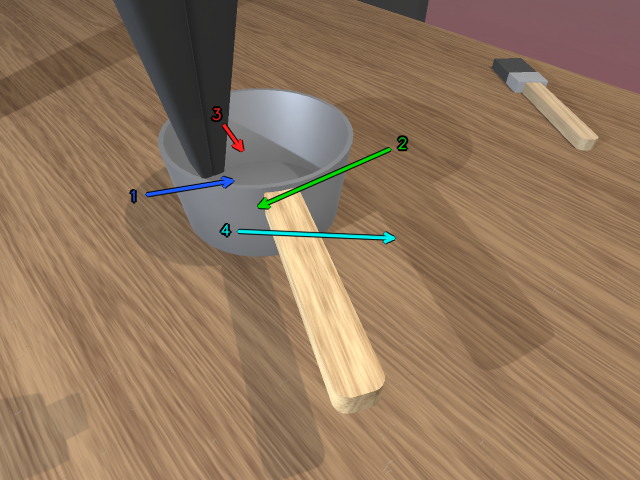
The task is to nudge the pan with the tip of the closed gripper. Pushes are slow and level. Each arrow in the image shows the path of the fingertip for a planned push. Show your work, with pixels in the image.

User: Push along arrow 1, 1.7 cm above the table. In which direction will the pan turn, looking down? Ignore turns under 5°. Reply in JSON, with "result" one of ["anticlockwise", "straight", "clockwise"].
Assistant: Center of mass: (263, 183)
Path: (147, 194) to (231, 180)
Looking along the push, its line passes 2.3 cm left of the center of mass.
Pushing on the left turns it clockwise.
Answer: {"result": "clockwise"}
